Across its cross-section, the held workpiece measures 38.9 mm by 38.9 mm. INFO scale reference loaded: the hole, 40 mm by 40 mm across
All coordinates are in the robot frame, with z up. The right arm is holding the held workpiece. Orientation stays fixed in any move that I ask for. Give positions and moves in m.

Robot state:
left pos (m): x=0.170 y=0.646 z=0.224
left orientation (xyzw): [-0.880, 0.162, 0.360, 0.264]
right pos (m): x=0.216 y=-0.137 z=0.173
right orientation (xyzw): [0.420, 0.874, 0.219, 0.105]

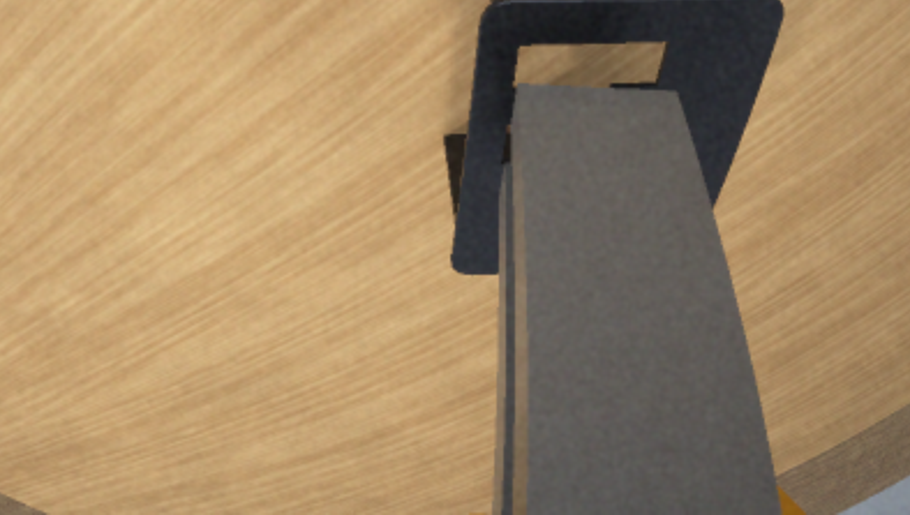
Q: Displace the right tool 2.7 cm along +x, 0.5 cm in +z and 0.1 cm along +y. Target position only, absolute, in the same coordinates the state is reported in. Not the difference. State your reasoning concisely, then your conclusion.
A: Now at x=0.216 y=-0.137 z=0.173
Move by x=0.027 y=0.001 z=0.005
x: 0.216 + 0.027 = 0.243
y: -0.137 + 0.001 = -0.136
z: 0.173 + 0.005 = 0.178
=> x=0.243 y=-0.136 z=0.178
